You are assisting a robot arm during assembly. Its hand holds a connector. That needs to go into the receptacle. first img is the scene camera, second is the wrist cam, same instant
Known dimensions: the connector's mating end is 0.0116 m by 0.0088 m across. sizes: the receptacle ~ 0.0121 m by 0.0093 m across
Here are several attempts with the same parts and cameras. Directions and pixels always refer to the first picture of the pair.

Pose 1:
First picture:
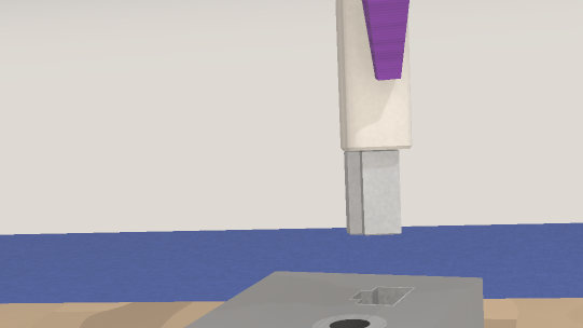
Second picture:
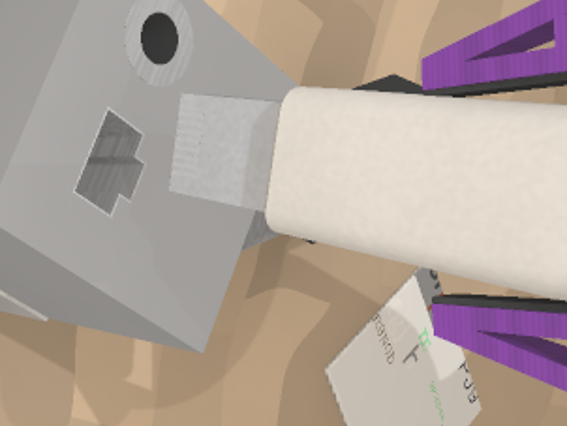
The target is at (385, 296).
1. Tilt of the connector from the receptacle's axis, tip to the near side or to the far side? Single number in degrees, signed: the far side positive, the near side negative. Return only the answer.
-8
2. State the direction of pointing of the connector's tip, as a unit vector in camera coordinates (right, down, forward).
[0.03, 0.99, 0.11]

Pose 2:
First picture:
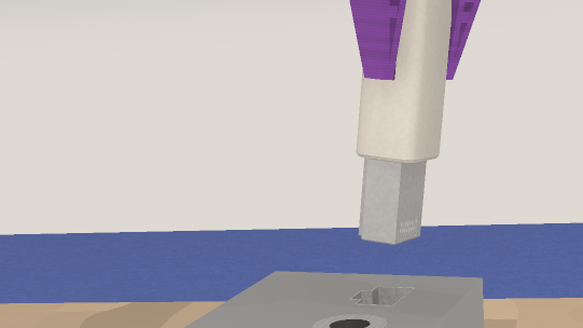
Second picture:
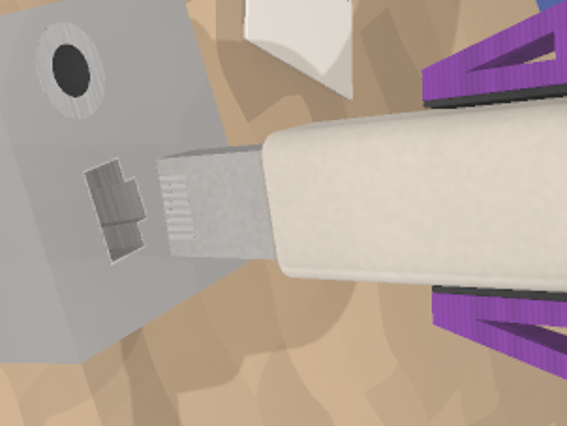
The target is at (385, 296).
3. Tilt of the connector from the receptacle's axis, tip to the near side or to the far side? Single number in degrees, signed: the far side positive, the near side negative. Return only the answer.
-2
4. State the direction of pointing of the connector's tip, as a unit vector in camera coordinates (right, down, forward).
[-0.08, 0.97, 0.21]

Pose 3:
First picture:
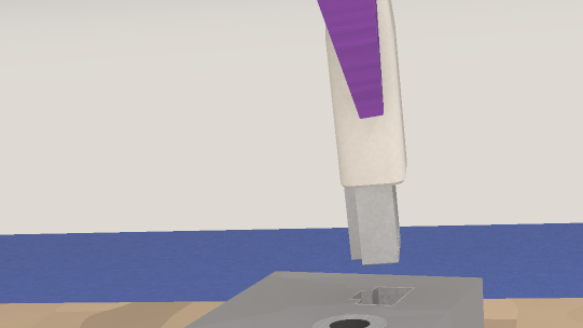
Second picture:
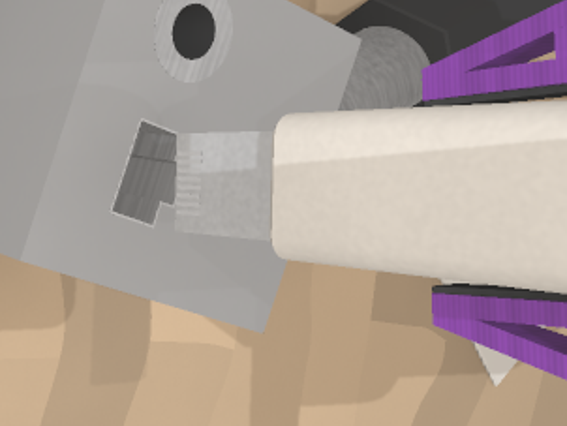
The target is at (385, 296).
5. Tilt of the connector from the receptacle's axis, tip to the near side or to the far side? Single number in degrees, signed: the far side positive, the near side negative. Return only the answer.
6
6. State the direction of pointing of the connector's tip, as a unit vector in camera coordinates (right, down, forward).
[0.10, 0.93, 0.35]

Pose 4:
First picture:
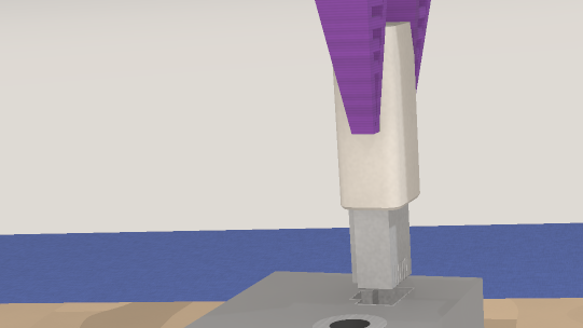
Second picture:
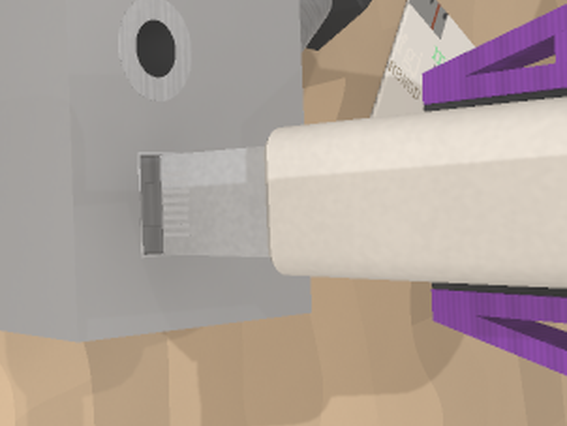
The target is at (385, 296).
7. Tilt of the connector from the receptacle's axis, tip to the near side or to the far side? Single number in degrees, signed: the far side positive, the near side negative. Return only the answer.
0
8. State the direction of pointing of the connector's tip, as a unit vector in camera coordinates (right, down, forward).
[0.06, 0.96, 0.26]

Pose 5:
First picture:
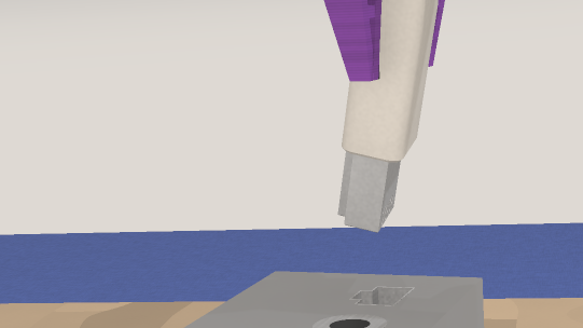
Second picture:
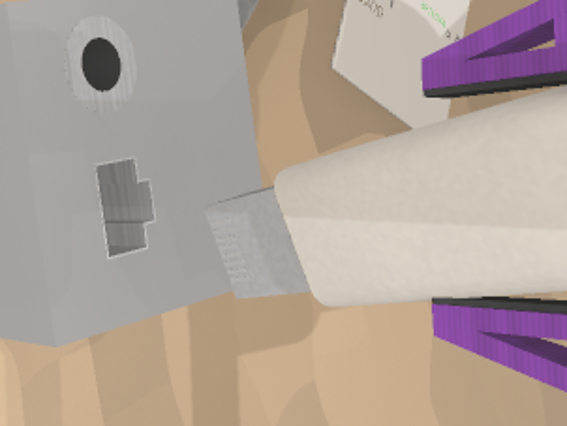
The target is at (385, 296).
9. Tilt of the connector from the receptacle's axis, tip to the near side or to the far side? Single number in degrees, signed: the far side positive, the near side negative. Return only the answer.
15
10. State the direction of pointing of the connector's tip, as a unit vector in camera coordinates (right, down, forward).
[-0.12, 0.86, 0.50]
